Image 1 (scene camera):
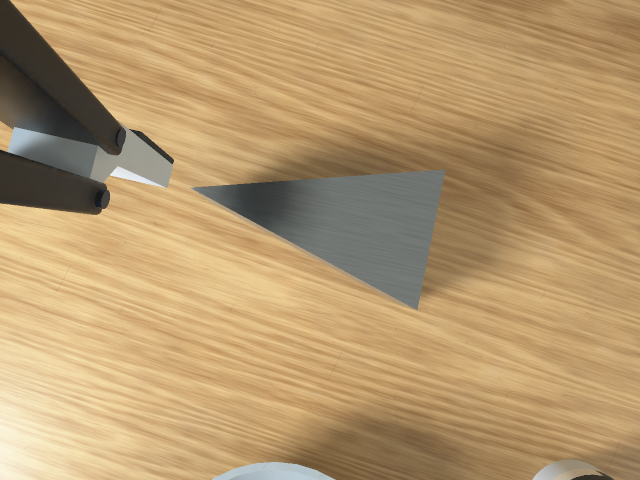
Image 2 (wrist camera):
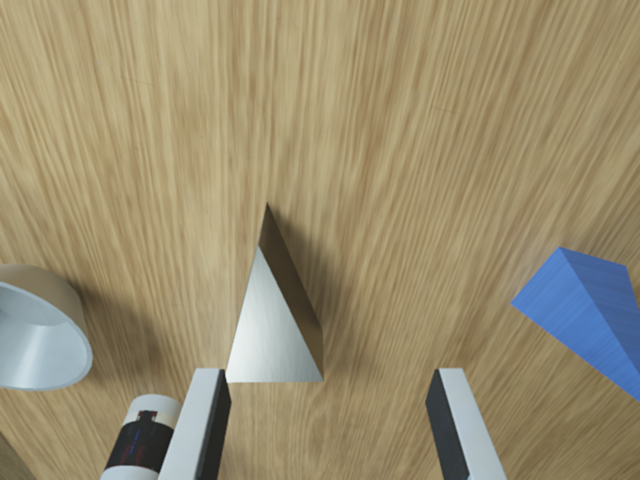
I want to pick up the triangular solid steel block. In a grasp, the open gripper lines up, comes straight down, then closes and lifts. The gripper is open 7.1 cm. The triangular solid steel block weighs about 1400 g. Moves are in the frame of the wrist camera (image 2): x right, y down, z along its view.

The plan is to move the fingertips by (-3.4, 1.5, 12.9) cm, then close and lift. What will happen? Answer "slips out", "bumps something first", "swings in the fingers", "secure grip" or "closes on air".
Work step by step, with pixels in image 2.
Open fingertips: (223, 336) and (327, 336)
Their height above the table: 2.5 cm
Way in: clear.
The fingers overlap it by 1.9 cm from their tips.
Width at the pads: 5.9 cm
Once gripped, the pads press on it about 15° from head-on.
Weight: about 1400 g
Center of mass: (272, 318), 1.5 cm horizontally from the middle of where it's gripped
That's more twist than the pads can resist.
Answer: swings in the fingers
